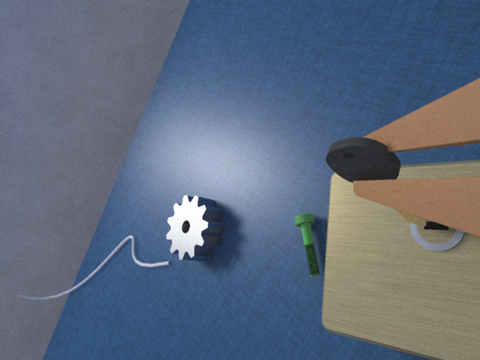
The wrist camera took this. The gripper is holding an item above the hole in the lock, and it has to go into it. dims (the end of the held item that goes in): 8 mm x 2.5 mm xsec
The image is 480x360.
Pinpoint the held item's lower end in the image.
[423, 223]
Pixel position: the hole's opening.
[436, 225]
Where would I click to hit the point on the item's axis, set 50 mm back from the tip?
[346, 147]
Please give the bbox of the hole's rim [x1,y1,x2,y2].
[423, 221, 448, 230]
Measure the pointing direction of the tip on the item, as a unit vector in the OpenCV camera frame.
[0.72, 0.54, 0.44]
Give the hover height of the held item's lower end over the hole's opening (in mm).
4.4 mm
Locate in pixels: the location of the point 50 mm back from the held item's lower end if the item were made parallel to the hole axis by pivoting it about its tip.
[366, 201]
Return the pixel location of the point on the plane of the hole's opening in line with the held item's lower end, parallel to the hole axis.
[427, 224]
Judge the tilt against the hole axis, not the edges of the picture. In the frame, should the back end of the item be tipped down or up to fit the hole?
down
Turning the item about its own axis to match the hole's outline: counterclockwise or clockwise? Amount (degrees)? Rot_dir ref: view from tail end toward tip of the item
counterclockwise, 0.3 degrees
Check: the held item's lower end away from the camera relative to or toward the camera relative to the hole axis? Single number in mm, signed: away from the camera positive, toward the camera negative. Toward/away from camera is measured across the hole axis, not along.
3.1
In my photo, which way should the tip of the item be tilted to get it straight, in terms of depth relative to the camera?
Away from the camera
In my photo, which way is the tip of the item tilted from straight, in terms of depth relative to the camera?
Toward the camera
